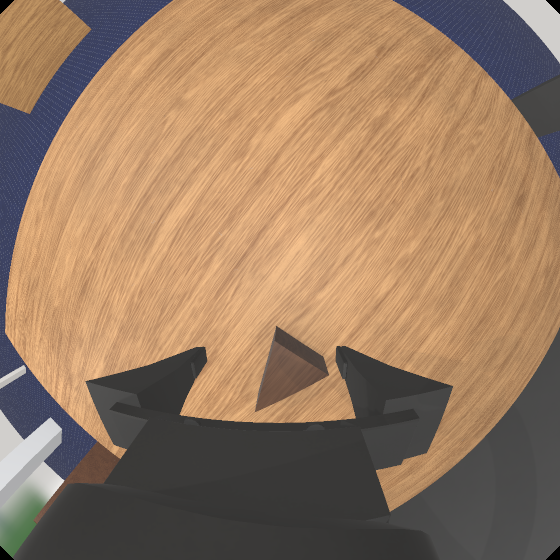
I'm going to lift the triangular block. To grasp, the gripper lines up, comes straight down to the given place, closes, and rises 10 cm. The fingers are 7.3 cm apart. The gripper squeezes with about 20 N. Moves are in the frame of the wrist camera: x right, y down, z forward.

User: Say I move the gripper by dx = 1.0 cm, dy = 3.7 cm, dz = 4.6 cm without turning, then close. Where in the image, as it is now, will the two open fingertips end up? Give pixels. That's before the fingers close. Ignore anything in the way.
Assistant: (239, 381) and (333, 380)

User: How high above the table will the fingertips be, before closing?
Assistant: 3.9 cm

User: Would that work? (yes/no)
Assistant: no
